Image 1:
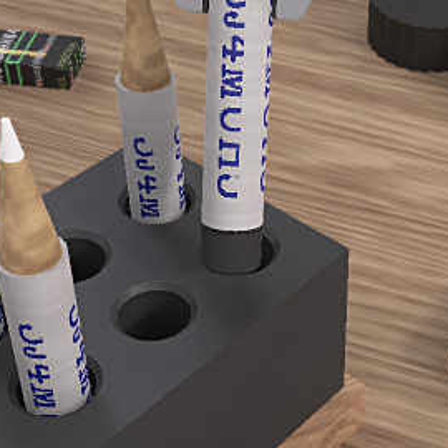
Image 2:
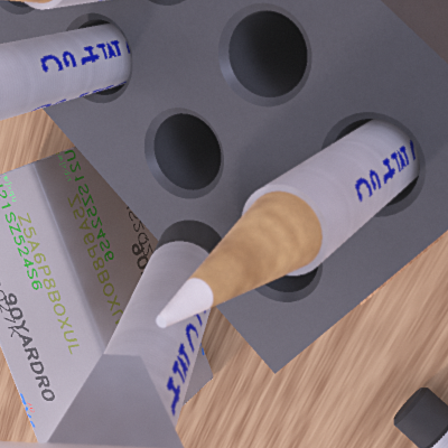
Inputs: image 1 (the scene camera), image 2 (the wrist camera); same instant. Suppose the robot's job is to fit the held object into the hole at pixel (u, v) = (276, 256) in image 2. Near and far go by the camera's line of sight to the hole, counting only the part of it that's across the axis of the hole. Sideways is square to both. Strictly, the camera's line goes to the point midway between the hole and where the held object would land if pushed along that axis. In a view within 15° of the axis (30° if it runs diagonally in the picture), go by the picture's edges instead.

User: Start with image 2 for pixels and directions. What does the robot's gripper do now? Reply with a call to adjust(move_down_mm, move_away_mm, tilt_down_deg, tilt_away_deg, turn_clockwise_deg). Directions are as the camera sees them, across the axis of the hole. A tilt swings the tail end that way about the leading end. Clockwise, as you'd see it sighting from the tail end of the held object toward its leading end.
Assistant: adjust(10.4, -9.9, -16, 15, 0)
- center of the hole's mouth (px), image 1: [240, 247]
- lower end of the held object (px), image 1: [230, 266]
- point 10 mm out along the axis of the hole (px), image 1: [238, 214]
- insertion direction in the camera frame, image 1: [-0.07, 0.77, 0.64]
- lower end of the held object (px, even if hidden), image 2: [192, 249]
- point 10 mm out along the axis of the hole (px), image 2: [252, 275]
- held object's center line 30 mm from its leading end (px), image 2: [160, 331]
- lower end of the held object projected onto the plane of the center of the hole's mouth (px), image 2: [211, 236]
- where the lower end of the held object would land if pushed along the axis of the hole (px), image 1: [231, 290]
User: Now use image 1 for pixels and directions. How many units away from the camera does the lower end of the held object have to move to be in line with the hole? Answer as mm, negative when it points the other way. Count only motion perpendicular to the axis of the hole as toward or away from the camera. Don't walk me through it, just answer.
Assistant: 14.2
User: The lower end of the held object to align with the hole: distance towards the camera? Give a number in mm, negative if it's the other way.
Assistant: -14.2
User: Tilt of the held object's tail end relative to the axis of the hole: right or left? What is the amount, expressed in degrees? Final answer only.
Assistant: right, 5°
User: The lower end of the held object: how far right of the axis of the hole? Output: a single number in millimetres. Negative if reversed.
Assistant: -2.4
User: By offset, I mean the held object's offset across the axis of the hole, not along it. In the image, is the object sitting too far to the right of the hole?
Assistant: No
